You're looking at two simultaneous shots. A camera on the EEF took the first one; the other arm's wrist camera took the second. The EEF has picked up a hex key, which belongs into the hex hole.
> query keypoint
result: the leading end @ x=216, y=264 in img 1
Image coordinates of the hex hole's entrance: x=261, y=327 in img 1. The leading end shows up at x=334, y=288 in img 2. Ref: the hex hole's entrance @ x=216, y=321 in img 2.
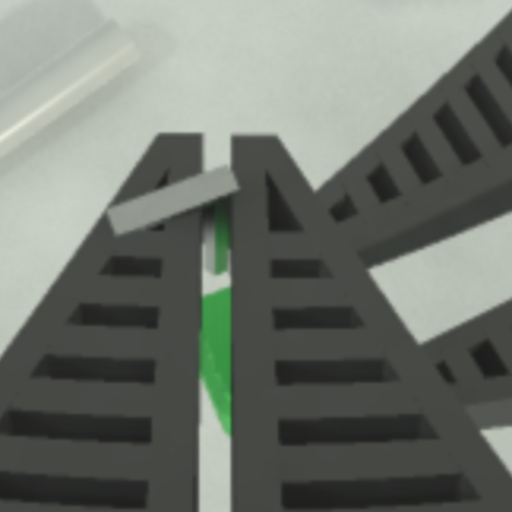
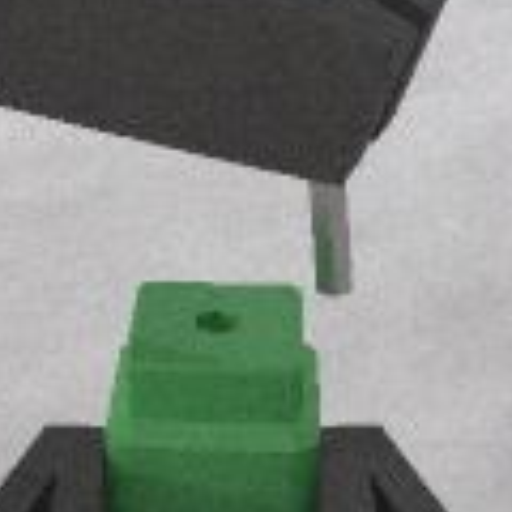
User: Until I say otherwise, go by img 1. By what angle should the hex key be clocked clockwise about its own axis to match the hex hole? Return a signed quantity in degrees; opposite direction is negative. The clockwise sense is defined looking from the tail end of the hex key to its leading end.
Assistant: 2
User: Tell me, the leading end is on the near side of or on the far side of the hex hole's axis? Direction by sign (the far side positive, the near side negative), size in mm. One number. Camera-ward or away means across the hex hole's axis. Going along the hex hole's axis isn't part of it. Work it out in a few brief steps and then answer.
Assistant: Img 1: leading end at x=216, y=264, hex hole at x=261, y=327
Img 2: leading end at x=334, y=288, hex hole at x=216, y=321
Let g be the gap along the axis, d the offset away from img 1's camera, and s the offset to the right in img 1
s ≈ -4.3 mm
In img 1 it looks 8.3 mm out along the axis: 0.28 g + 0.96 d + 0.05 s = 8.3
In img 2 it looks 2.6 mm out along the axis: 0.87 g - 0.14 d - 0.48 s = 2.6
Solving: g = 2.0 mm, d = 8.3 mm
=> 8.3
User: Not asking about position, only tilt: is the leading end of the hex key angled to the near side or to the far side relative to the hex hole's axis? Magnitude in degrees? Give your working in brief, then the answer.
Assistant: Leading end at x=216, y=264
30 mm back along its center line: x=217, y=187
If it were straight, that would be at x=198, y=164
The difference has a component of 24.6 px to the near side
At about 9.16 px/mm, that's 24.6 / 9.16 = 2.7 mm
Its tail end leans asin(2.7 / 30) = 5° that way, so its leading end points to the far side
=> 5° to the far side
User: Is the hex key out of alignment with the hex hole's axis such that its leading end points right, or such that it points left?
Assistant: Left
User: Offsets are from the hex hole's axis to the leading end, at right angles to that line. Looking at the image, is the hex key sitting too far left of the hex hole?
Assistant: Yes
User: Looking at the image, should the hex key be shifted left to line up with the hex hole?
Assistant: No
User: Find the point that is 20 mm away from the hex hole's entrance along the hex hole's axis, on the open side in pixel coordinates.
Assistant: x=257, y=275
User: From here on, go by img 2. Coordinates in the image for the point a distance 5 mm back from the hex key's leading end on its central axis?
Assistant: x=330, y=233
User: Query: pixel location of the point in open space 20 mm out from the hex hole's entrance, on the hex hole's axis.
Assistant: x=218, y=84
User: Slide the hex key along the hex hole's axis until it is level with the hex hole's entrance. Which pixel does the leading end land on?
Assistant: x=333, y=311
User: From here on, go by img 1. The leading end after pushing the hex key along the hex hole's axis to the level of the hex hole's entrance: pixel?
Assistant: x=217, y=269
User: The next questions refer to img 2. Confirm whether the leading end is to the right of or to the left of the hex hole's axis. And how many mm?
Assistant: 9.1 mm right
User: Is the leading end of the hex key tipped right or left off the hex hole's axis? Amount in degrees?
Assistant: 6° right
